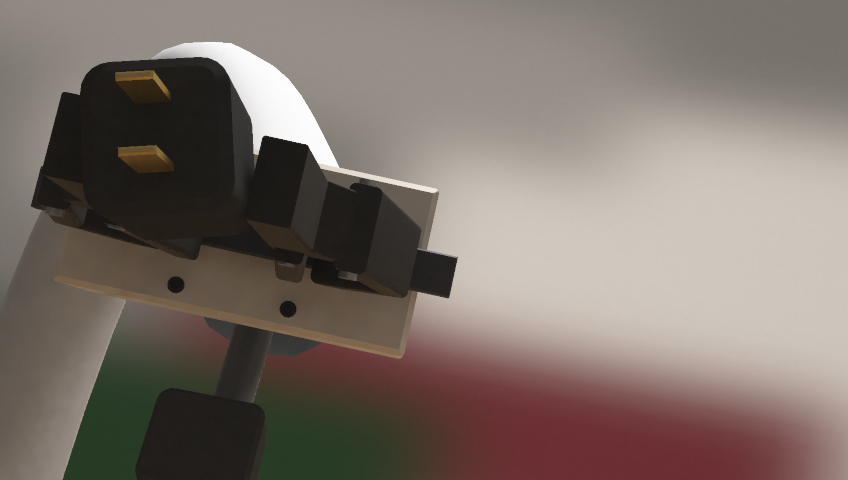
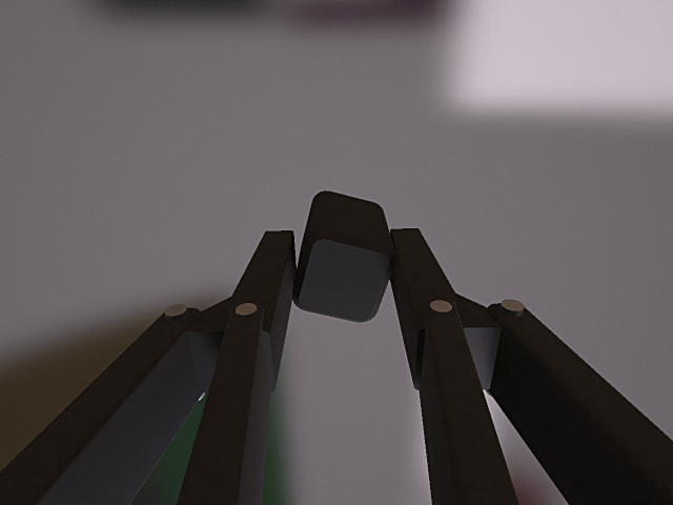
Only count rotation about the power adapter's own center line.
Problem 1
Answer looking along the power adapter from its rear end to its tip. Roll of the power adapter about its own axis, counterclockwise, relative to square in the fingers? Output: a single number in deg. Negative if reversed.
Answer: -16

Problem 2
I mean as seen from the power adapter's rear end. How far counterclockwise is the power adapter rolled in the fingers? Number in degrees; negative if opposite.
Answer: -16

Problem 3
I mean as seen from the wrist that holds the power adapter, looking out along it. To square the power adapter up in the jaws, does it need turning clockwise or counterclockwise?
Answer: Counterclockwise

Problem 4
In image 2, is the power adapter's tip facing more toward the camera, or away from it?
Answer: Away
